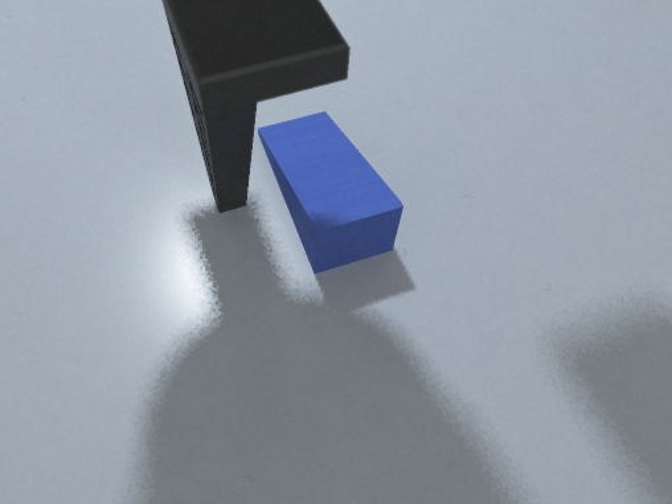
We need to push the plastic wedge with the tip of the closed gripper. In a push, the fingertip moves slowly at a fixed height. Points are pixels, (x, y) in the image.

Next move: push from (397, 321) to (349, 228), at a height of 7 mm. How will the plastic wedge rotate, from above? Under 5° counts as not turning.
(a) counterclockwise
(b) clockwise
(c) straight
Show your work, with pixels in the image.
In the image, it goes mostly up.
The center of mass is at (329, 190).
The push's line passes through the center of mass.
Pushing up, through the center of mass, slides it with almost no turn.
Answer: c
